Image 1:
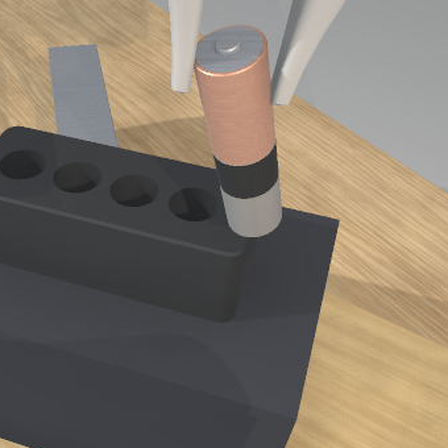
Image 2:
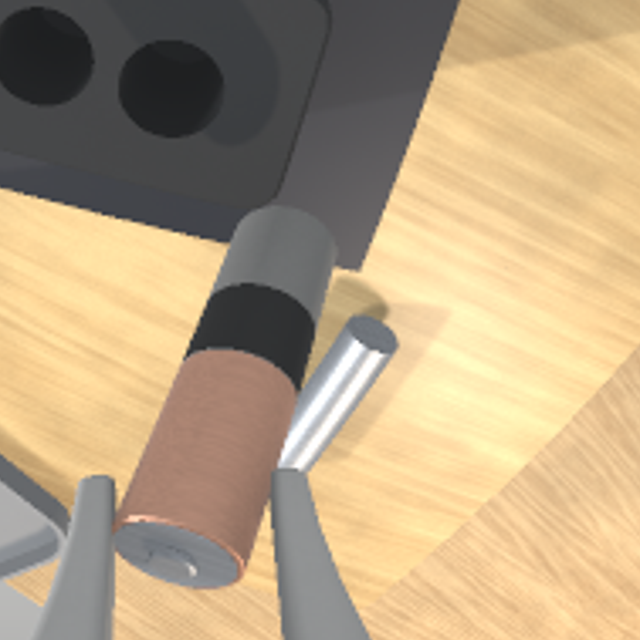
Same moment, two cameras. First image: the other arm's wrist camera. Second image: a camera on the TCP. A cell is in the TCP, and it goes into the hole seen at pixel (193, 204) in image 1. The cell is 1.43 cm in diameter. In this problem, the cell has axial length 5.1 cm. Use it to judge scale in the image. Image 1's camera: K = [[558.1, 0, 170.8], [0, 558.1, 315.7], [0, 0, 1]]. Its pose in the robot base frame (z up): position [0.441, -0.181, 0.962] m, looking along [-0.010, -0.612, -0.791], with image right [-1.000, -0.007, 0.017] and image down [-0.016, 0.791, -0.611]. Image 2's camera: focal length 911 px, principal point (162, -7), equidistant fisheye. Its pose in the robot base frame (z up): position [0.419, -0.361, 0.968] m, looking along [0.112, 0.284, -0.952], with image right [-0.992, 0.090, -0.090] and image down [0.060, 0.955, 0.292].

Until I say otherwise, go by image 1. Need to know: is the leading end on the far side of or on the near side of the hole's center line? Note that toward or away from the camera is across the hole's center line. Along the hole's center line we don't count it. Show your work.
Image 1: leading end at (254, 216), hole at (193, 204)
Image 2: leading end at (285, 244), hole at (171, 89)
Let g be the gap along the axis, d the offset away from image 1's camera, and s the offset to the right in image 1
s ≈ 17.4 mm
In image 1 it looks -2.2 mm out along the axis: 0.76 g + 0.65 d - 0.04 s = -2.2
In image 2 it looks 17.8 mm out along the axis: 0.4 g - 0.91 d - 0.13 s = 17.8
Solving: g = 12.3 mm, d = -16.7 mm
Answer: near side

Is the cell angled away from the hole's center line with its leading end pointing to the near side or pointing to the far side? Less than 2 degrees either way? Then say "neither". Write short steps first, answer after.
If it were straight, the cell would be seen about 49° from end-on
It's seen about 39° from end-on
Its rear end leans 49 - 39 = 10° to the near side, so its leading end points to the far side
Answer: far side

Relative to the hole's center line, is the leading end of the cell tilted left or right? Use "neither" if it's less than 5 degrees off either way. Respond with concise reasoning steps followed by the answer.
Leading end at (254, 216)
50 mm back along its center line: (228, 48)
If it were straight, that would be at (289, 20)
The difference has a component of 58.3 px left
At about 5.3 px/mm, that's 58.3 / 5.3 = 11.0 mm
Its rear end leans asin(11.0 / 50) = 13° that way, so its leading end points right
Answer: right
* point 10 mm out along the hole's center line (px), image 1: (195, 177)
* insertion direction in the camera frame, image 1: [-0.02, 0.61, 0.79]
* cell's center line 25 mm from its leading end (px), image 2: (239, 380)
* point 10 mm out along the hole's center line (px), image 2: (164, 119)
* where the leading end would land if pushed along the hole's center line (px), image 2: (283, 199)
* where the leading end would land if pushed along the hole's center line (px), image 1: (248, 249)
